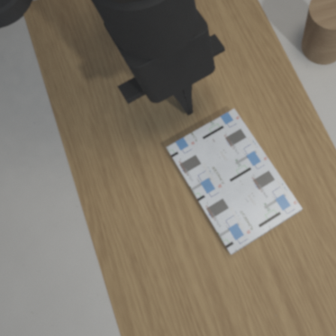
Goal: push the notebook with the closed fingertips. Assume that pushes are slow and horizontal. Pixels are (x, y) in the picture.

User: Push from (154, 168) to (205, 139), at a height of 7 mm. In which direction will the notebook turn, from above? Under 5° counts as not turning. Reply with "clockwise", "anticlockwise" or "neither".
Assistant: clockwise
